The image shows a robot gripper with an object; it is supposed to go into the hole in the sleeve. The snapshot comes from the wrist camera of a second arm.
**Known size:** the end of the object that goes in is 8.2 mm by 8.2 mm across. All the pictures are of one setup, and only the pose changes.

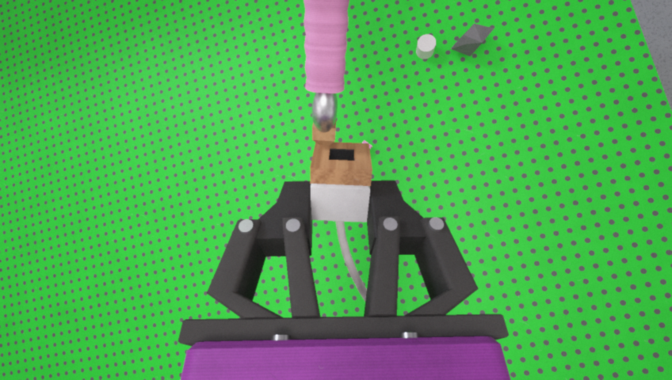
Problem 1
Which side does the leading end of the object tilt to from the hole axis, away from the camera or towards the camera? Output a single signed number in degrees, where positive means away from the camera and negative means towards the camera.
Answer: 7

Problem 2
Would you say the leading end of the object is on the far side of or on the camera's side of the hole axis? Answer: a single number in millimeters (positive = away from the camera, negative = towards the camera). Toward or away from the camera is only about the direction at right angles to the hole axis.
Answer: 7.0
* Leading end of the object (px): (324, 142)

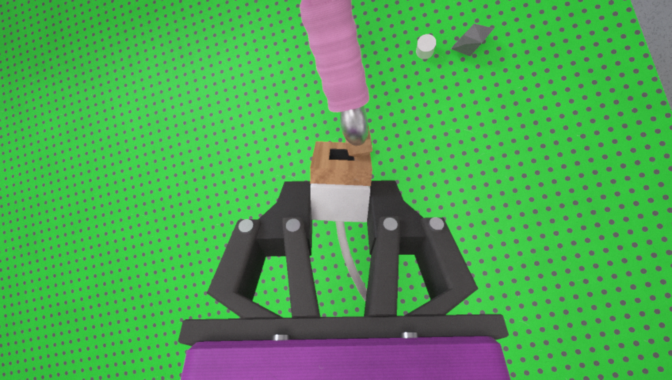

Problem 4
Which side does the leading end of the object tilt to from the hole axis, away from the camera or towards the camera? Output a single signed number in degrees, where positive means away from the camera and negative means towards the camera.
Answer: 13

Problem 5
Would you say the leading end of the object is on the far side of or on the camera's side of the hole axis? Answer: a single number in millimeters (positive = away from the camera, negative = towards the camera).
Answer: 0.0
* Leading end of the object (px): (361, 153)

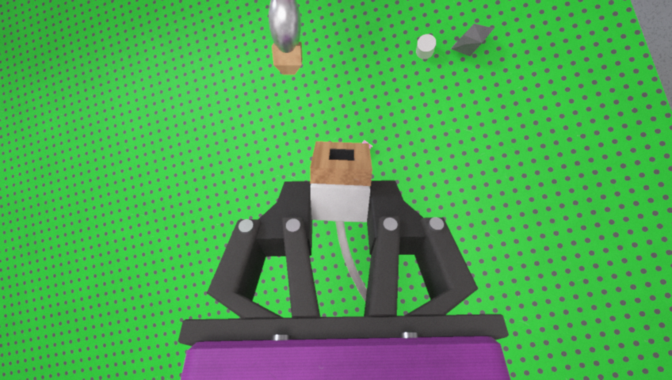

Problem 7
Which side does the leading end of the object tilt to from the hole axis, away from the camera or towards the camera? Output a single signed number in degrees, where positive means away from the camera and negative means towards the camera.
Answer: 1

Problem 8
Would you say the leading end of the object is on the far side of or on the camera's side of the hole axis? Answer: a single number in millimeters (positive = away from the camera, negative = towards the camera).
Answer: 1.8
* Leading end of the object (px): (289, 73)

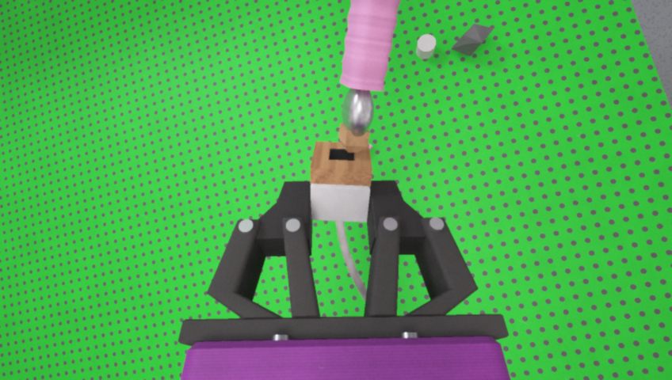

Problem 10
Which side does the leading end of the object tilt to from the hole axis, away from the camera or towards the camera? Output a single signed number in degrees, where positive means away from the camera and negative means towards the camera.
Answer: -6

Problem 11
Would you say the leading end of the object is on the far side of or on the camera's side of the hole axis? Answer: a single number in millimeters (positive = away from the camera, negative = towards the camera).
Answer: -0.6
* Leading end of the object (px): (351, 150)

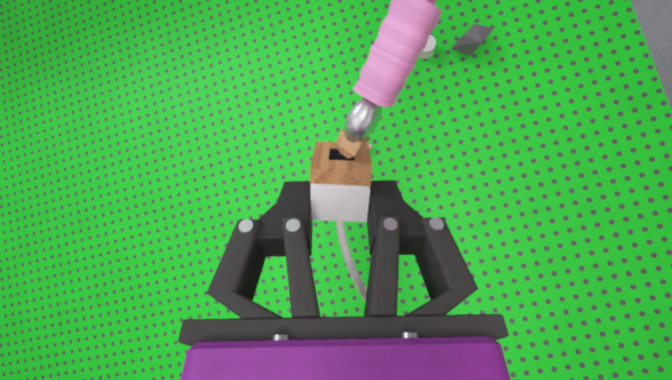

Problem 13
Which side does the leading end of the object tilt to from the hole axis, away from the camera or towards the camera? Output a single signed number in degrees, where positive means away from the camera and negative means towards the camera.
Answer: 0

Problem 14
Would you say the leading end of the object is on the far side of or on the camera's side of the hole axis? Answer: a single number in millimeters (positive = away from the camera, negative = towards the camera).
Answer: -2.0
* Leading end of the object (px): (346, 154)

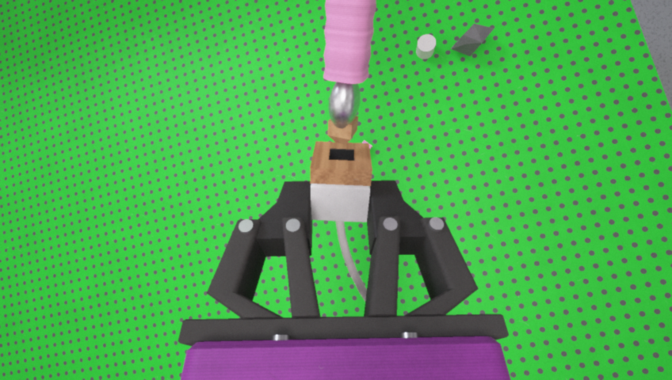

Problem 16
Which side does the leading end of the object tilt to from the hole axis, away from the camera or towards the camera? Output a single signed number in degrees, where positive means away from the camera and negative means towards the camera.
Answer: 2

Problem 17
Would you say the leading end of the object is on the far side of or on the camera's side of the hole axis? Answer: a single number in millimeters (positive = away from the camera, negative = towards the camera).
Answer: 0.2
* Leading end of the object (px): (342, 141)

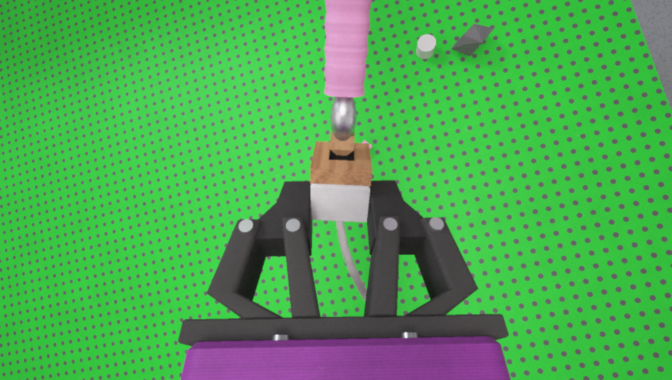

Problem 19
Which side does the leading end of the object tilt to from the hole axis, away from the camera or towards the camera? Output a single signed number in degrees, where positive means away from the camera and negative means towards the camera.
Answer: 0

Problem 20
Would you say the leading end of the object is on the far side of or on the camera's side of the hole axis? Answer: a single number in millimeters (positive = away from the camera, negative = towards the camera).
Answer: 0.0
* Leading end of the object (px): (341, 153)

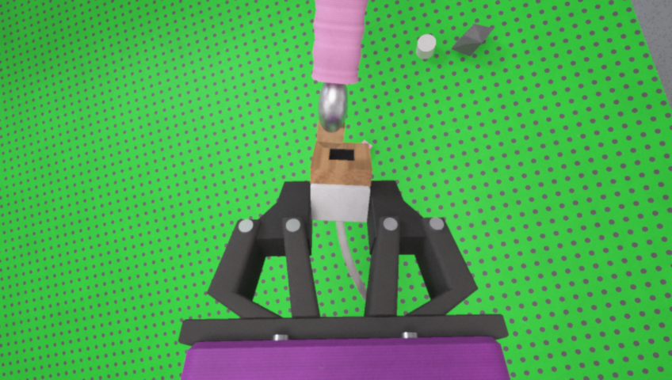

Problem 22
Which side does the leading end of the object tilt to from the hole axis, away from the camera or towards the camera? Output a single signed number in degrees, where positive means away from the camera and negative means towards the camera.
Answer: 4

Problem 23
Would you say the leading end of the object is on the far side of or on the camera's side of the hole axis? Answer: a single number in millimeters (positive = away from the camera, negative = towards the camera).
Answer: -8.9
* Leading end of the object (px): (329, 145)
